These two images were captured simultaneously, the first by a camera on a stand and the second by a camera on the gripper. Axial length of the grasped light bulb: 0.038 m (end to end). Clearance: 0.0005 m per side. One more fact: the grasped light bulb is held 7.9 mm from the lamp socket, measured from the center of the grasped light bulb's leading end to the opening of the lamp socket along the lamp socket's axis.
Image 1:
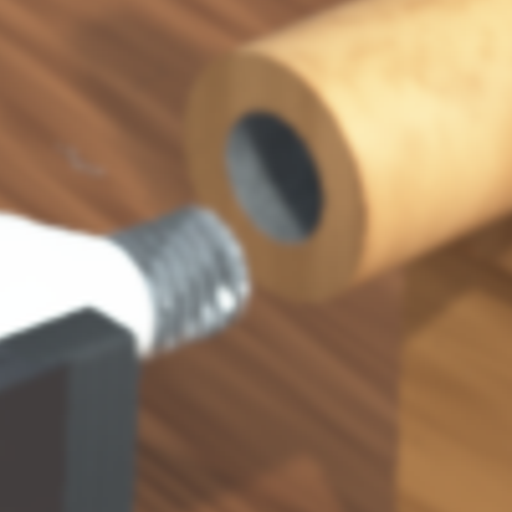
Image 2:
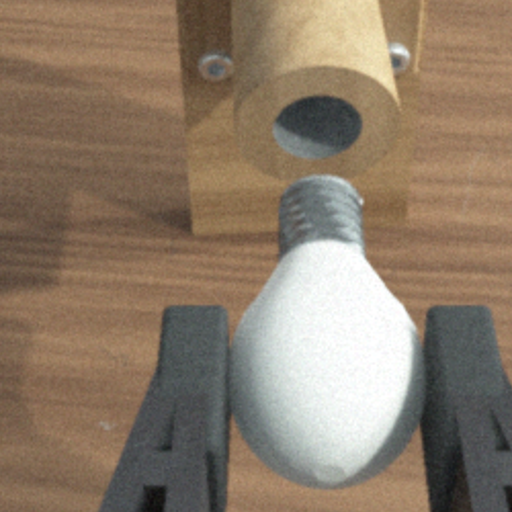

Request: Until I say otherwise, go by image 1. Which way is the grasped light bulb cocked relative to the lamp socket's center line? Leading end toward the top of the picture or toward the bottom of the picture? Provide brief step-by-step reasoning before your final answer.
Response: Leading end at (209, 267)
10 mm back along its center line: (123, 298)
If it were straight, that would be at (127, 304)
The difference has a component of 7.4 px toward the top of the picture
At about 11.17 px/mm, that's 7.4 / 11.17 = 0.7 mm
Its back end leans asin(0.7 / 10) = 4° that way, so its leading end points toward the bottom of the picture
=> Down
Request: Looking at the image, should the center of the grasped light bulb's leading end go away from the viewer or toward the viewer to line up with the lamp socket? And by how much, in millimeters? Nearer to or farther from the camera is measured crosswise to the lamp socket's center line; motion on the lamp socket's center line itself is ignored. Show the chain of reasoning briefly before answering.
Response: Image 1: leading end at (209, 267), lamp socket at (274, 176)
Image 2: leading end at (320, 202), lamp socket at (317, 127)
Let g be the gap along the axis, d the offset away from image 1's camera, and s the offset downward in image 1
s ≈ 5.0 mm
In image 1 it looks 8.8 mm out along the axis: 0.79 g + 0.61 d = 8.8
In image 2 it looks -0.9 mm across the axis (right is positive): -0.85 d + 0.53 s = -0.9
Solving: g = 7.9 mm, d = 4.2 mm
=> Toward, 4.2 mm
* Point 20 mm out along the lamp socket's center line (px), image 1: (112, 249)
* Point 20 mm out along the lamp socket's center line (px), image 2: (330, 243)
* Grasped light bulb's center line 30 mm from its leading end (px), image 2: (327, 402)
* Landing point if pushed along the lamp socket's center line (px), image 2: (315, 159)
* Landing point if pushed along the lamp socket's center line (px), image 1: (271, 238)
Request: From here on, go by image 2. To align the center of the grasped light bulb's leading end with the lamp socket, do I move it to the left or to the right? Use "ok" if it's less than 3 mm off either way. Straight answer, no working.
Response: ok
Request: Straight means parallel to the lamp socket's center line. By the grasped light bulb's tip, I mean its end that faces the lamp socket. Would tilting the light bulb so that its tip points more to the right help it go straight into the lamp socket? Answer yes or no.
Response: no
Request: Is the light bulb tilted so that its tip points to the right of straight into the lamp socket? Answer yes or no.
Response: yes
